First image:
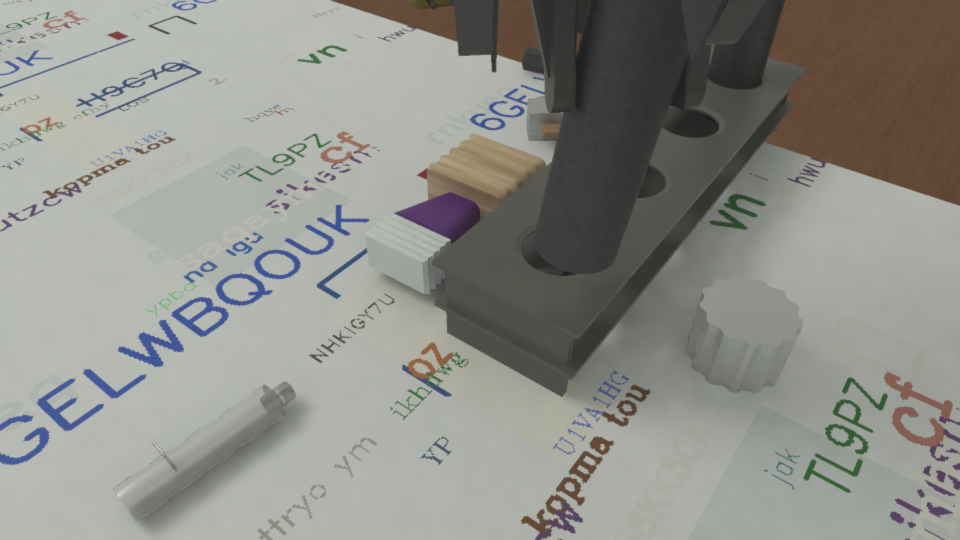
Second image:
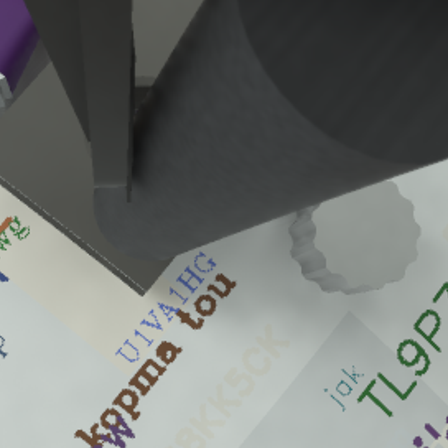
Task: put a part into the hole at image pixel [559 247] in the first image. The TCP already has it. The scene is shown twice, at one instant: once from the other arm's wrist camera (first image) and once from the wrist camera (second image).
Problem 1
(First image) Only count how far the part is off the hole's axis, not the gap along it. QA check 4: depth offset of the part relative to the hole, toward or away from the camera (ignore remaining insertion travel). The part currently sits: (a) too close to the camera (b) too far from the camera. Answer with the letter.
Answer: a
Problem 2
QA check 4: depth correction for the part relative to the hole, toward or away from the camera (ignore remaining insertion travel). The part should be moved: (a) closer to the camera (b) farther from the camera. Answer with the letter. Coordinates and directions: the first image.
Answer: b
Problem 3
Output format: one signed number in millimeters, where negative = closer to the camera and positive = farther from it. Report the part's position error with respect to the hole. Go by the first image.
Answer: -21.7
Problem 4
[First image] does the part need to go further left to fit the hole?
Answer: yes
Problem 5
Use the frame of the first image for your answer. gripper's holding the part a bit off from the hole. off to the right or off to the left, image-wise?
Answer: to the right
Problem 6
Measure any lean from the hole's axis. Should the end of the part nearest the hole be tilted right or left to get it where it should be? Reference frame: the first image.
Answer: right
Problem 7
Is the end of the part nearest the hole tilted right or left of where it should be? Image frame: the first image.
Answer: left
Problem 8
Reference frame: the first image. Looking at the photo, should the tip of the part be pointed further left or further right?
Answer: It should be pointed further right.
